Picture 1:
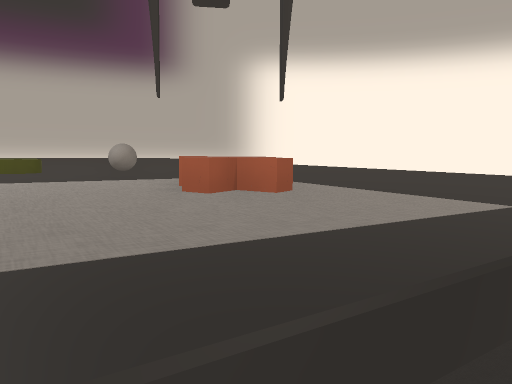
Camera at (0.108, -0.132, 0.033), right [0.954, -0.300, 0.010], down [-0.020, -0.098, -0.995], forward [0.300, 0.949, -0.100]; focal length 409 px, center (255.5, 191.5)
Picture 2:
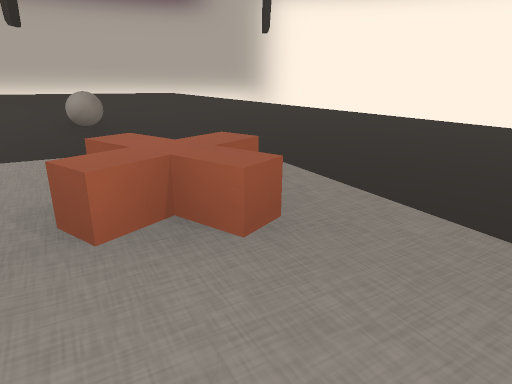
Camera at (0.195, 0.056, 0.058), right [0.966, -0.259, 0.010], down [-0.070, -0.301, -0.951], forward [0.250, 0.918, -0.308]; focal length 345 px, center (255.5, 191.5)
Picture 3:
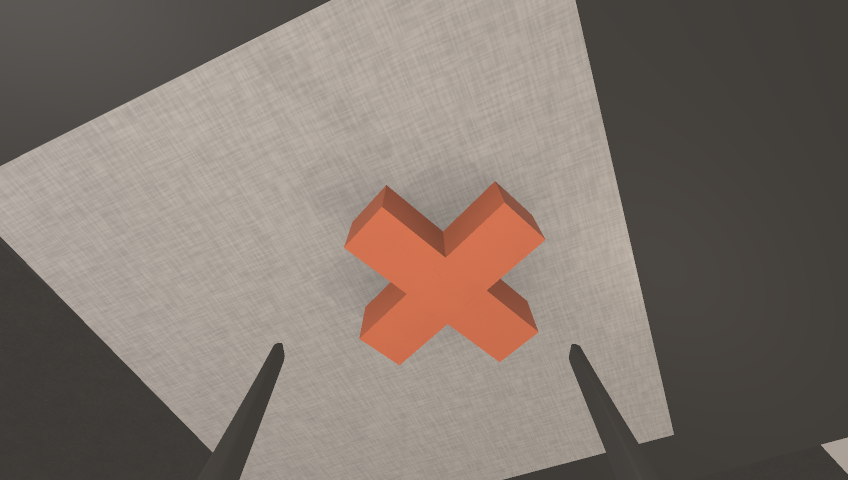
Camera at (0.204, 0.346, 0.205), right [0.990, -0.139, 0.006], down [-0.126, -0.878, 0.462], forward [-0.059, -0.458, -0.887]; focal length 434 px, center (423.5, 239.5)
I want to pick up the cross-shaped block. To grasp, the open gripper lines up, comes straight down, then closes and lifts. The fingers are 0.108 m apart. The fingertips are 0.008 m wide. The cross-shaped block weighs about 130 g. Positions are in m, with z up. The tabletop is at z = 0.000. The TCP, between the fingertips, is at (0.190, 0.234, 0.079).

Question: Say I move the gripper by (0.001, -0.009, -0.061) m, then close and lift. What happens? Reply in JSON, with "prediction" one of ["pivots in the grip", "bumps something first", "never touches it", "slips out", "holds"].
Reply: {"prediction": "holds"}

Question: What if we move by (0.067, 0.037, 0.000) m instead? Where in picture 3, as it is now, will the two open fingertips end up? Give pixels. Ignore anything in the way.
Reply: (449, 240) and (775, 242)

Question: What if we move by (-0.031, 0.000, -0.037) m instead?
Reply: (241, 301) and (477, 302)

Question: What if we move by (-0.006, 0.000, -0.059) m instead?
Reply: (306, 269) and (522, 270)

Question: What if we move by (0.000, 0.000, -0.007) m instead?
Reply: (288, 337) and (564, 338)

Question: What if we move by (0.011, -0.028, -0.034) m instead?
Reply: (343, 342) and (570, 343)

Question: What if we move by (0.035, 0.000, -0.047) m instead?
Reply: (385, 272) and (615, 273)

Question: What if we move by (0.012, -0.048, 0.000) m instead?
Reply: (342, 432) and (595, 433)
